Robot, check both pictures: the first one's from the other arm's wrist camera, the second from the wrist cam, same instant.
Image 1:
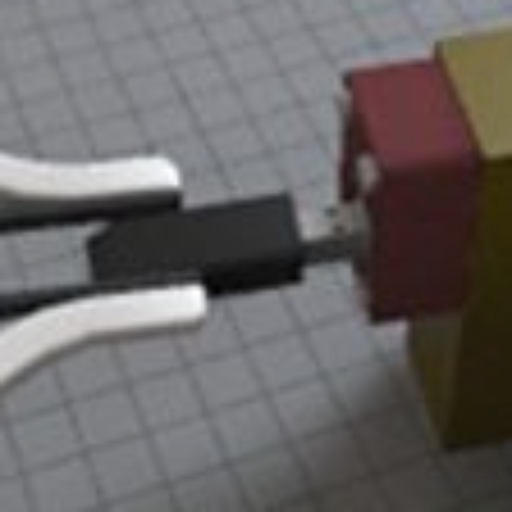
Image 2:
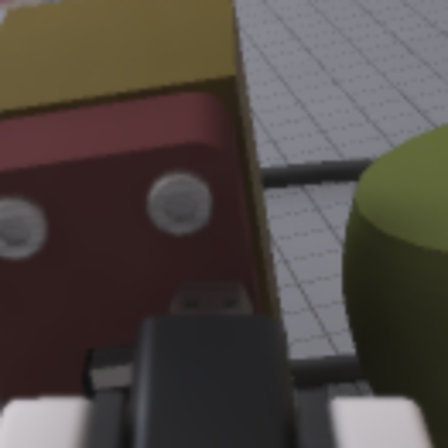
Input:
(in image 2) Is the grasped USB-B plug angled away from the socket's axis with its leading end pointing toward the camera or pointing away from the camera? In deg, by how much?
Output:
0°
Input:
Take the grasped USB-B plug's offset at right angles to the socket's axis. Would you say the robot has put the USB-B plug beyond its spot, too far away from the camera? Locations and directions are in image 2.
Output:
No
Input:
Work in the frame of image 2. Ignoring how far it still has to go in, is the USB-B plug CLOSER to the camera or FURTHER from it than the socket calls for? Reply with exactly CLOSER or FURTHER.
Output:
CLOSER
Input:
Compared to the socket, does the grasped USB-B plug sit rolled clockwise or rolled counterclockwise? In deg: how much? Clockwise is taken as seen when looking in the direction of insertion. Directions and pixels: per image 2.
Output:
9° clockwise
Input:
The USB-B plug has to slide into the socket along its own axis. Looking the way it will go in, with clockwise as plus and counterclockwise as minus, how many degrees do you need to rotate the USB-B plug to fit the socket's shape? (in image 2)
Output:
-9°
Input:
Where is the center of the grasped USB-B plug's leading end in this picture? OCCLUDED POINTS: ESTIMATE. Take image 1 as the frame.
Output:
(367, 226)
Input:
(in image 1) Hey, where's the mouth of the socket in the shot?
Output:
(356, 207)
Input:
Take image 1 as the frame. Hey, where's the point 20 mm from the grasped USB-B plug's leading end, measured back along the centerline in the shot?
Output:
(249, 245)
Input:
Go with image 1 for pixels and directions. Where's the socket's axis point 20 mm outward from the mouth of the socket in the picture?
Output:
(244, 225)
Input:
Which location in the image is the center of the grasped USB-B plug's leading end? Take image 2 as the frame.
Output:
(211, 313)
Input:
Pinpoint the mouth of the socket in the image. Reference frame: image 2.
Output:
(123, 379)
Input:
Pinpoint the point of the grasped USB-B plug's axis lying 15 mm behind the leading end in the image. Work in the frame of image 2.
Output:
(211, 383)
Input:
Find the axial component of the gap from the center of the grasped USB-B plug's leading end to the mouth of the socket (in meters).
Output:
0.0009
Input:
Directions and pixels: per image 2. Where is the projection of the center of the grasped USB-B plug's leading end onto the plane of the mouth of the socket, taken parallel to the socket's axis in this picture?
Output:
(211, 309)
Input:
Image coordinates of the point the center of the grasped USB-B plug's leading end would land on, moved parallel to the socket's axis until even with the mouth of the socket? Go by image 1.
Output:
(372, 225)
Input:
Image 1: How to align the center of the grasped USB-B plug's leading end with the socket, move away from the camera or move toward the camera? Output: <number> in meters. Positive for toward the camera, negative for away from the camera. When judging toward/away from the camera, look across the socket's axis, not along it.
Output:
-0.0111
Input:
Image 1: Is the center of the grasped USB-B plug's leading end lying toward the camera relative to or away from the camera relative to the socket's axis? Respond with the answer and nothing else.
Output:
toward
